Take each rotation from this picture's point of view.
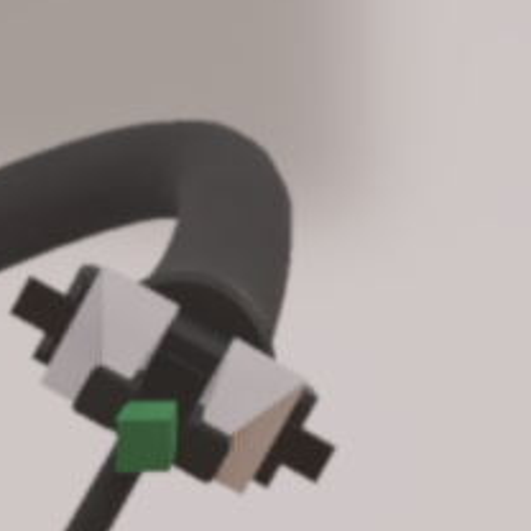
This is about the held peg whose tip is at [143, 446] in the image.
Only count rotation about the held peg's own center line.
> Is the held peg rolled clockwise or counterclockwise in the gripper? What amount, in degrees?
Counterclockwise, 29°
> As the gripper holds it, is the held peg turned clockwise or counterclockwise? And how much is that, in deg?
Counterclockwise, 29°
